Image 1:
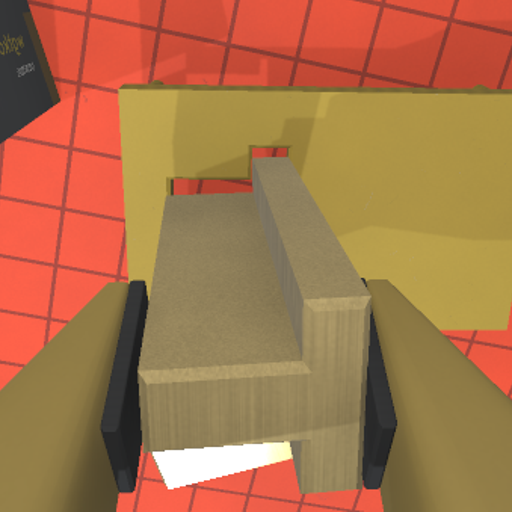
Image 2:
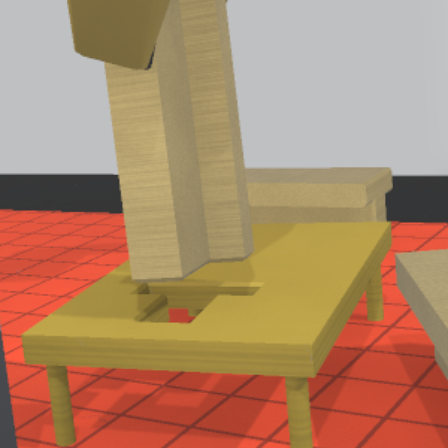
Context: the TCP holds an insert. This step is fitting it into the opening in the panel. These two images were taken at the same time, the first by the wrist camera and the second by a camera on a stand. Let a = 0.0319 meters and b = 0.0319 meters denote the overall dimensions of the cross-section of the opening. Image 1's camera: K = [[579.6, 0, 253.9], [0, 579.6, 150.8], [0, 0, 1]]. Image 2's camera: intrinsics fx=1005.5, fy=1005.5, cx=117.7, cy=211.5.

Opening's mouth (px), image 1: (228, 204)
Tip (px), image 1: (227, 215)
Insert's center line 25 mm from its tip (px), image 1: (233, 255)
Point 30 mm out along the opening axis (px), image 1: (225, 255)
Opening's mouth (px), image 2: (183, 300)
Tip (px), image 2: (179, 270)
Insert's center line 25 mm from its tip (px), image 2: (166, 172)
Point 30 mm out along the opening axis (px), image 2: (171, 185)
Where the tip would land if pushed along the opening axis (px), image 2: (182, 300)
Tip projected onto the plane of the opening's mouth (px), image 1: (228, 203)

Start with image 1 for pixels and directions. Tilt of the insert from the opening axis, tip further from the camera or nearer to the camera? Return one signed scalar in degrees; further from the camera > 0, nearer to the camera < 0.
3

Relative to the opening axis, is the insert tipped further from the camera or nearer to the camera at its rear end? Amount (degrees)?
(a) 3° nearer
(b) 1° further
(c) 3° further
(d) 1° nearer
a

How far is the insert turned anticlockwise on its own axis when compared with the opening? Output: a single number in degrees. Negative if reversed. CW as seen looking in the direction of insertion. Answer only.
1

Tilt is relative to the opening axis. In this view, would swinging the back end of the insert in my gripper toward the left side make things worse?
No

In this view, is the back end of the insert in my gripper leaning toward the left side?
No

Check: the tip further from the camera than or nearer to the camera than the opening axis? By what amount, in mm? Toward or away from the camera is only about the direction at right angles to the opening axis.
0.2 mm nearer
